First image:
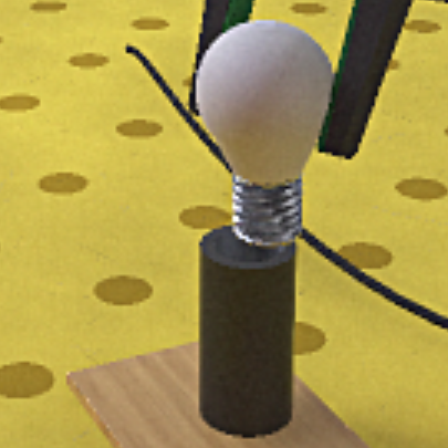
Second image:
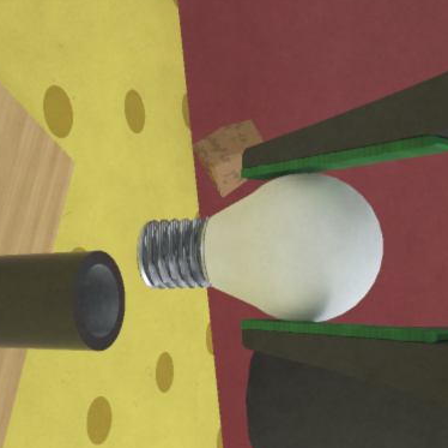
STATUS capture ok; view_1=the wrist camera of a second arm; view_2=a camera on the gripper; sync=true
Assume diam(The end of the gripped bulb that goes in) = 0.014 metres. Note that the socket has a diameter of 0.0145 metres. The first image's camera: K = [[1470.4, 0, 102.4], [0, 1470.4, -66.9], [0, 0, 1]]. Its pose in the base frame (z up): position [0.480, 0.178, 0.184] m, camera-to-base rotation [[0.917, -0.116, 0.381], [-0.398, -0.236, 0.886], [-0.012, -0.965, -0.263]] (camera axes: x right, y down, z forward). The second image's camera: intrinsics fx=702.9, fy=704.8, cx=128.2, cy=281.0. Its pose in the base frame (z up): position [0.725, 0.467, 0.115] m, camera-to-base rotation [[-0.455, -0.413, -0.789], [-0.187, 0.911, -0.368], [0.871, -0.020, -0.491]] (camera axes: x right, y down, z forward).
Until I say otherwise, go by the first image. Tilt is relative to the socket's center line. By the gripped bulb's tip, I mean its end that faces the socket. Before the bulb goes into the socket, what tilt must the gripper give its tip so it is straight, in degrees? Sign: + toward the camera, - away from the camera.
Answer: +2.9°
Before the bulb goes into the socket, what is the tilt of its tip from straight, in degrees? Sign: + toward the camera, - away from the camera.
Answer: -2.9°
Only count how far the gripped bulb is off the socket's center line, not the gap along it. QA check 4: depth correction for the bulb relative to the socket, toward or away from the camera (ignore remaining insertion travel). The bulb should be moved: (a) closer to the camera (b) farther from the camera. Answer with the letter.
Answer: b
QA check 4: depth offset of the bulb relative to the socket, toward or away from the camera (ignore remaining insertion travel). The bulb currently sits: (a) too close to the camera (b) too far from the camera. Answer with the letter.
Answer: a
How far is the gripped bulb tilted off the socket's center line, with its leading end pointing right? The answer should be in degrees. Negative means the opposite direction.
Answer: +1.9
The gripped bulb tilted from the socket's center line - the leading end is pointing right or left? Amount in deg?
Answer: right, 1.9°
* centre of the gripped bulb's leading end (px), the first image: (268, 230)
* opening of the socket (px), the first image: (248, 245)
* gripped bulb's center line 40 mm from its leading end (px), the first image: (264, 44)
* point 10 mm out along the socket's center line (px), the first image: (248, 201)
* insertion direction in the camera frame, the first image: [0.01, 0.96, 0.26]
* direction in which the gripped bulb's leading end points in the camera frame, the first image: [0.05, 0.95, 0.31]
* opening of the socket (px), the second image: (100, 300)
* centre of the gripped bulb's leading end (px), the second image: (149, 254)
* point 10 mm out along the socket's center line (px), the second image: (144, 300)
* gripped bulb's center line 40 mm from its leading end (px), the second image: (358, 245)
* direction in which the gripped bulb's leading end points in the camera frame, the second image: [-0.90, 0.02, 0.44]
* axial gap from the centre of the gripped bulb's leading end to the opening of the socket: 8 mm
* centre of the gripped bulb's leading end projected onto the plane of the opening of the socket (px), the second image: (113, 256)
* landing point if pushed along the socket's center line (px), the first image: (267, 268)
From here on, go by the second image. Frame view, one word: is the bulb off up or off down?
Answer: up
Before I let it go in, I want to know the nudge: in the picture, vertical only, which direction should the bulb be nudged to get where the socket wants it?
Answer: Down
